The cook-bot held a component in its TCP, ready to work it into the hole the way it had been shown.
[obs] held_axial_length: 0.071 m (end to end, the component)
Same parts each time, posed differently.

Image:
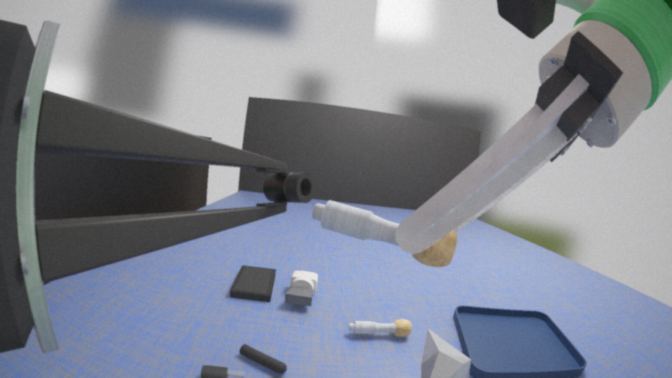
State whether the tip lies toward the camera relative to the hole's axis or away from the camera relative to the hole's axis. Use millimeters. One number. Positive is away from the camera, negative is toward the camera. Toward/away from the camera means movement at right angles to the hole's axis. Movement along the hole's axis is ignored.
4.9

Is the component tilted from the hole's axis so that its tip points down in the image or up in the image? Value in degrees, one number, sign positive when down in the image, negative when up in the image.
-13.6

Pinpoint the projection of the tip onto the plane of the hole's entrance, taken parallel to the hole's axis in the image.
(311, 210)

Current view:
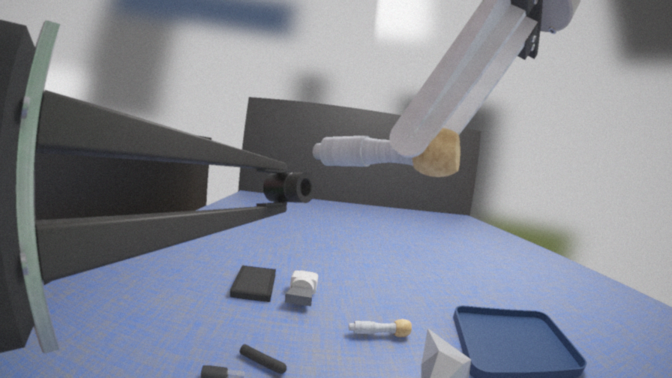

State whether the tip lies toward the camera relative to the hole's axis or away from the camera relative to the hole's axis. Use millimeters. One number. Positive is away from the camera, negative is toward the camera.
8.3

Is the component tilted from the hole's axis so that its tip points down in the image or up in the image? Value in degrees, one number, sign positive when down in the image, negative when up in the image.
-3.4

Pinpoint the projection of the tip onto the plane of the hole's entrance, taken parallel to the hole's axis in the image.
(313, 151)

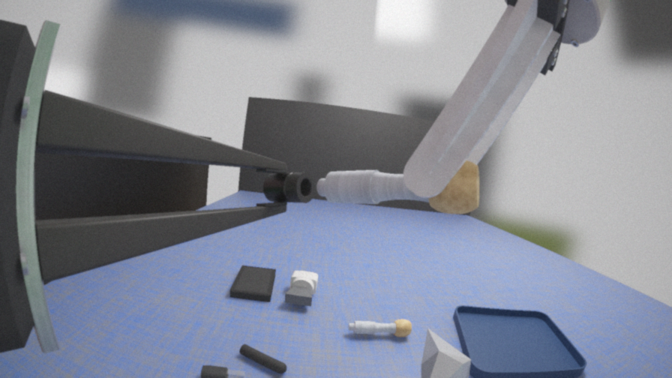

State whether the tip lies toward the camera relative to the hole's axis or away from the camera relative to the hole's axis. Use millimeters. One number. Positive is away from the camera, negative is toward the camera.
-2.1

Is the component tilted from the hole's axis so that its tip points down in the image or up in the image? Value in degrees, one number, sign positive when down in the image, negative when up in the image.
0.2

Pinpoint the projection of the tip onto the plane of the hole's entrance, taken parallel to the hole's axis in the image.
(303, 187)

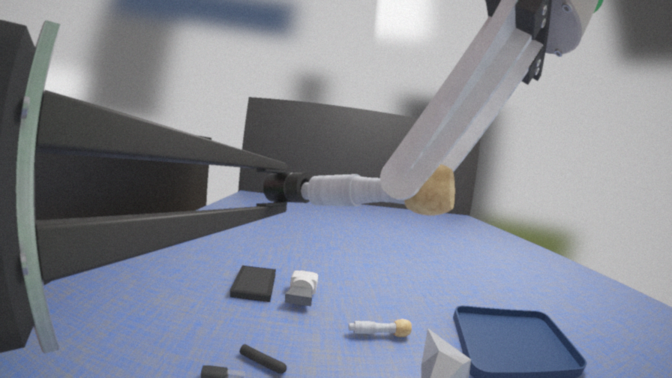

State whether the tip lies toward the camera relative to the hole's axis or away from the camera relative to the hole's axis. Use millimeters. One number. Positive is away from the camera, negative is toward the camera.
-0.3

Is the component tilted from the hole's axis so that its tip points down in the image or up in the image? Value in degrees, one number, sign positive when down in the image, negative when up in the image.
0.8

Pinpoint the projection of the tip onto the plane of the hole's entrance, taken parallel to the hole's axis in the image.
(305, 191)
